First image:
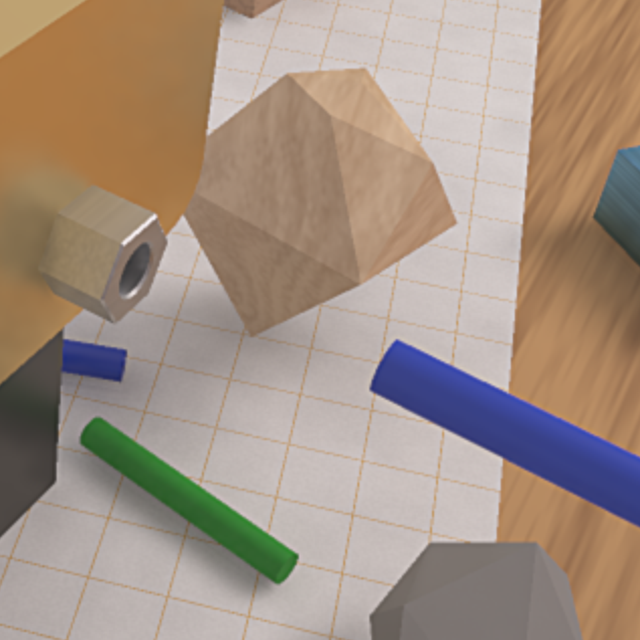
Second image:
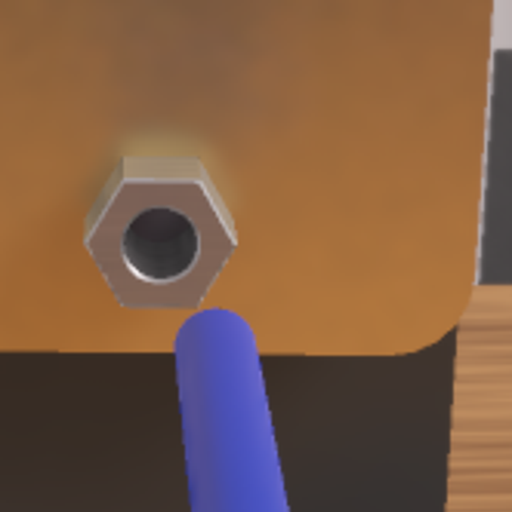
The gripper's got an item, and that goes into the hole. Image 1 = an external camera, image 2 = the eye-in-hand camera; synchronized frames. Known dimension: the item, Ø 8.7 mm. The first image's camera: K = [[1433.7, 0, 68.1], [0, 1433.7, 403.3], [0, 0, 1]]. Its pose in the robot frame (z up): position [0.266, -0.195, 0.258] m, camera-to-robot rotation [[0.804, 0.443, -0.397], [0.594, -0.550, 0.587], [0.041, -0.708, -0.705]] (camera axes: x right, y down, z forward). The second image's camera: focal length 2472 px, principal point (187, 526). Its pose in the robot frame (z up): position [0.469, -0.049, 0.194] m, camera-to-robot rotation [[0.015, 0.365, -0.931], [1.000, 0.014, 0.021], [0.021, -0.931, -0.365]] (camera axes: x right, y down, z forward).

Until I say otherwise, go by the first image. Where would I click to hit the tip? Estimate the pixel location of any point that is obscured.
(384, 365)
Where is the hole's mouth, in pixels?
(136, 270)
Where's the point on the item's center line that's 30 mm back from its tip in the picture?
(576, 461)
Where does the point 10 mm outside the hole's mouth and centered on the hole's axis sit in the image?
(190, 296)
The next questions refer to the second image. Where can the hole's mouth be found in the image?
(160, 244)
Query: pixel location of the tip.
(215, 347)
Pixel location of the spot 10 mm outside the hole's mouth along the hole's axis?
(162, 266)
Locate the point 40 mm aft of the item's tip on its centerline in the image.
(236, 490)
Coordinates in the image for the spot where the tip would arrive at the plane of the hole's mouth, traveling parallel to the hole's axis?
(203, 248)
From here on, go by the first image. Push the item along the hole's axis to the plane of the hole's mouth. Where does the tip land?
(154, 256)
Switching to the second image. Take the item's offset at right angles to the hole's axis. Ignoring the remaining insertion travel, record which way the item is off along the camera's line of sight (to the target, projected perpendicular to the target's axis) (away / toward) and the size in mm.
Away, 1.0 mm
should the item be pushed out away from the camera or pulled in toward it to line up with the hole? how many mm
pulled in toward the camera, 1.0 mm
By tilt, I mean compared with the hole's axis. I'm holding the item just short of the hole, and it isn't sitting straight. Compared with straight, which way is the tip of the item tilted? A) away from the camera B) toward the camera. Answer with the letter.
B
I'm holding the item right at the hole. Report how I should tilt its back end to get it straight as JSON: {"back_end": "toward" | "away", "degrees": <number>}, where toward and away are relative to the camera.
{"back_end": "toward", "degrees": 2}
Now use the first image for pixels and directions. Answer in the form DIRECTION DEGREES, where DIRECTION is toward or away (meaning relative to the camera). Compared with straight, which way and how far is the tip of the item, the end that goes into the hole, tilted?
toward 2
